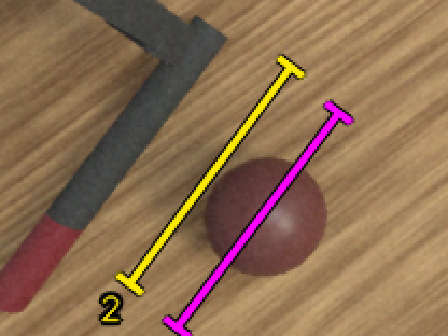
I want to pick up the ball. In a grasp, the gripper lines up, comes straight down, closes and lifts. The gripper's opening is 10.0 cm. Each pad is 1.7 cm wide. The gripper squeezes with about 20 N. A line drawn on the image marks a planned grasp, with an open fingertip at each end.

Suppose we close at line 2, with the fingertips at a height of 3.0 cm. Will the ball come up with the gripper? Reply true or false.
false
